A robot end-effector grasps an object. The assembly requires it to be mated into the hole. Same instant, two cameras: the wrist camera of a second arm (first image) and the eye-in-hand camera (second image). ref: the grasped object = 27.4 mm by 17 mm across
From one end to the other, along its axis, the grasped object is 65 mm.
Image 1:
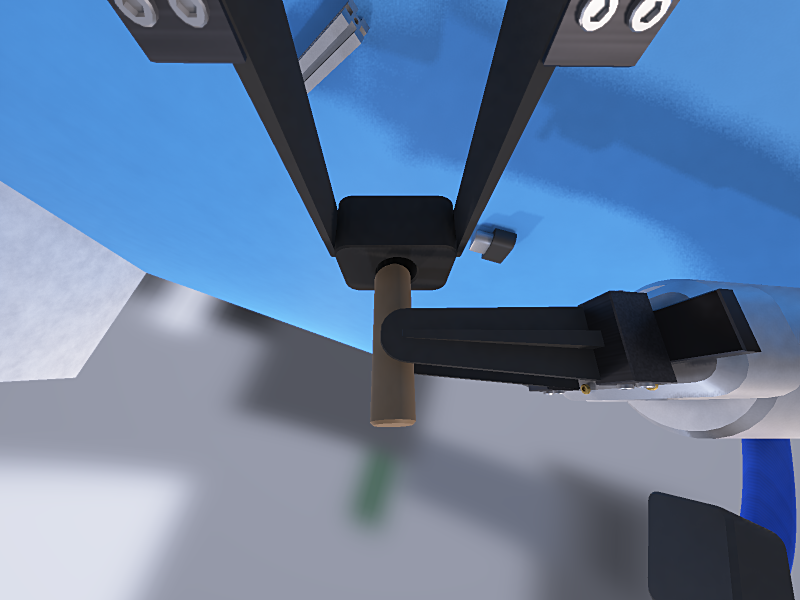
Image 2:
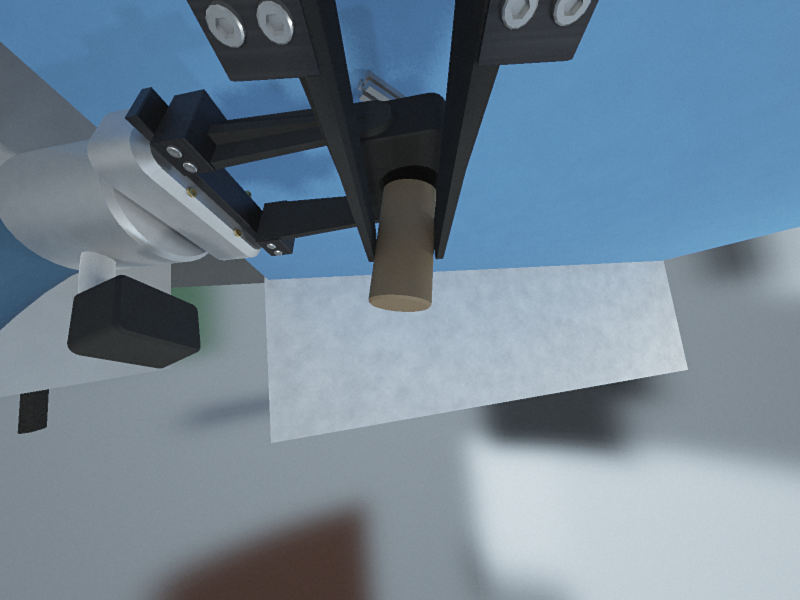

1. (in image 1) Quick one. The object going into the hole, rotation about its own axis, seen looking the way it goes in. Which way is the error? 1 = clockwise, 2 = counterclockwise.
1
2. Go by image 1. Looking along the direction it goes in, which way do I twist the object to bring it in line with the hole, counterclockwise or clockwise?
Twist it 8° counterclockwise.
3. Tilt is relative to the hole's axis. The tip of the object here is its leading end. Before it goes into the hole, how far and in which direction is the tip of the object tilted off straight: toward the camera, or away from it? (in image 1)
6° away from the camera
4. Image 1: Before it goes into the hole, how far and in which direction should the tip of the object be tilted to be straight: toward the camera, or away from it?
6° toward the camera
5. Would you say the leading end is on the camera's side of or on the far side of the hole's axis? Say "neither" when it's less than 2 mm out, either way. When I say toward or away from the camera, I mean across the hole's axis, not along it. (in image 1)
neither
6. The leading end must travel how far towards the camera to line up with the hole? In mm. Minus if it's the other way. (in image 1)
0.0
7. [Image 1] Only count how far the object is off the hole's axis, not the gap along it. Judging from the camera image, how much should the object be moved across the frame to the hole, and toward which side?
2.4 mm toward the right
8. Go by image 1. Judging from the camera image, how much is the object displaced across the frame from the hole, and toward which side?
2.4 mm toward the left
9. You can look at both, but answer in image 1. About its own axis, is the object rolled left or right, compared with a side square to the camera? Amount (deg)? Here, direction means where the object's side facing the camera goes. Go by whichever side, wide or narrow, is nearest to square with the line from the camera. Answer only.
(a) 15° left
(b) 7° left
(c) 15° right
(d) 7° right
d
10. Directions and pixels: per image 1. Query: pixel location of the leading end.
(392, 278)
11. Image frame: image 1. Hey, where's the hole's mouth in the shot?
(397, 273)
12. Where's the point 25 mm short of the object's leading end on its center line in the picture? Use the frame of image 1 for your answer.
(392, 326)
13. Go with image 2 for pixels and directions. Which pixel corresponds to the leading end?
(409, 190)
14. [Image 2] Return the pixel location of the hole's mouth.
(409, 182)
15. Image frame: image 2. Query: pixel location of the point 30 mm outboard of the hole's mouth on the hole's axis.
(411, 230)
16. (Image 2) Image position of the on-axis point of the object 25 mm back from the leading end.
(406, 229)
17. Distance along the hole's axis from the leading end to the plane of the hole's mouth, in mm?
2.7 mm
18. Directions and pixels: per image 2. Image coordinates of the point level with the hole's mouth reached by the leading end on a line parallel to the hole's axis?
(409, 186)
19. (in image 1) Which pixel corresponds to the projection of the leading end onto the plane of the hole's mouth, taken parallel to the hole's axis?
(392, 273)
